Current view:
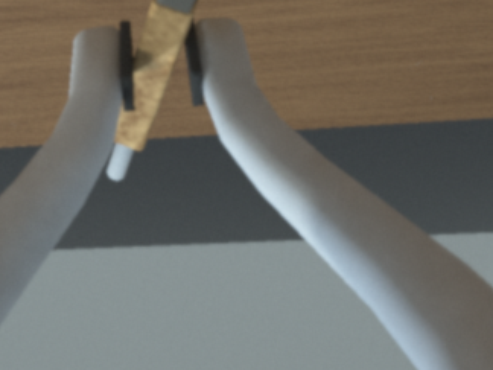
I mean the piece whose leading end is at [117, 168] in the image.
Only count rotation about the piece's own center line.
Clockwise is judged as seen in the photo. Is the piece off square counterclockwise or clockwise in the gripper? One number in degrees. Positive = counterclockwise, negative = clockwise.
-18.2
